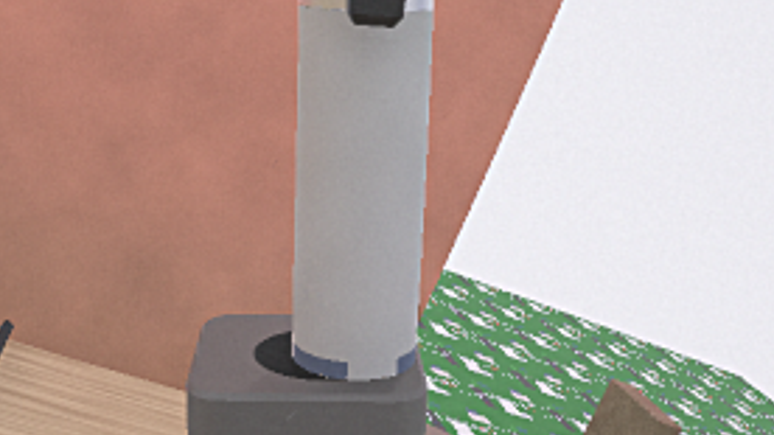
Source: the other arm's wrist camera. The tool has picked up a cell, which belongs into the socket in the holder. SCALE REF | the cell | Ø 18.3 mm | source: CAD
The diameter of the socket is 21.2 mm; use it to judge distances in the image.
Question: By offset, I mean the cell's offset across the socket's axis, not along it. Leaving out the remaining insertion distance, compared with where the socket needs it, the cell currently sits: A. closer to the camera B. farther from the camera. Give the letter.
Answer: A
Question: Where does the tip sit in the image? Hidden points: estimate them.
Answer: (353, 357)
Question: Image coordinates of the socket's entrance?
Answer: (323, 353)
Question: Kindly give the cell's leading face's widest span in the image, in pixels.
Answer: 122 px
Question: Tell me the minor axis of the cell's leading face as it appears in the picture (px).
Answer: 47 px
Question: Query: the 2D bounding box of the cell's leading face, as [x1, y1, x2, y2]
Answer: [292, 335, 414, 382]
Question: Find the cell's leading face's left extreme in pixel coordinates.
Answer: (292, 355)
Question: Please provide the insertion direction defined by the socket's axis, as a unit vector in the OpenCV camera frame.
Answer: [0.00, 0.95, 0.30]
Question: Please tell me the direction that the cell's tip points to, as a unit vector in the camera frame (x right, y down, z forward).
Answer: [-0.02, 0.95, 0.31]
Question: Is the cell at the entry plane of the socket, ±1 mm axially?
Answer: yes
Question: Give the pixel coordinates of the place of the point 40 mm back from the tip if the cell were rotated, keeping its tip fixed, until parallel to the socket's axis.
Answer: (359, 87)
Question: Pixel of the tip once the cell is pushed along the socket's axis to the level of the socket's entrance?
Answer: (353, 359)
